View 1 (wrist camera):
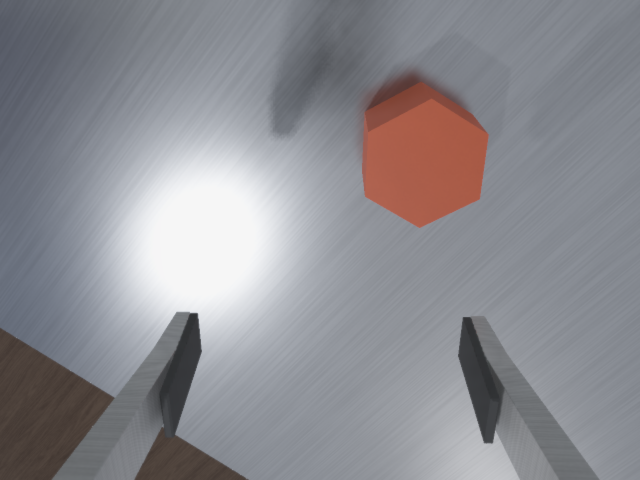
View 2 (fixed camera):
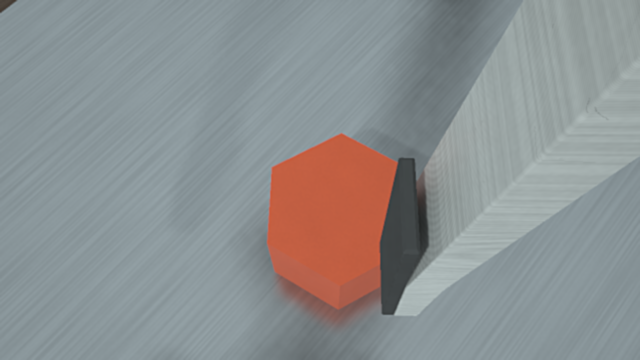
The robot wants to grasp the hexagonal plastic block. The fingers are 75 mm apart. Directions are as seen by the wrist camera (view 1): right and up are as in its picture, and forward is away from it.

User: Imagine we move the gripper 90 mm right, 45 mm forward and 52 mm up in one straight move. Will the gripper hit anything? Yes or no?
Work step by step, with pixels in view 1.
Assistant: Path of the gripper's tip: (329, 334) to (577, 170)
Height above the table: 76 mm to 10 mm
After 85 mm, a finger hits the hexagonal plastic block at (413, 220).
Answer: Yes

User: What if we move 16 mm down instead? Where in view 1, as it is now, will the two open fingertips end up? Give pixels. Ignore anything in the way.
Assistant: (200, 387) and (460, 391)

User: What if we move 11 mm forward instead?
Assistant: (207, 326) and (451, 330)

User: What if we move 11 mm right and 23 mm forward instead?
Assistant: (248, 321) and (478, 325)

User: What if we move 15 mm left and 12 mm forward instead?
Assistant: (158, 326) and (401, 329)

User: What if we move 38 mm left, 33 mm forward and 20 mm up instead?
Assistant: (109, 260) and (327, 263)

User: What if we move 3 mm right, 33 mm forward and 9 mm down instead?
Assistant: (228, 343) and (448, 347)
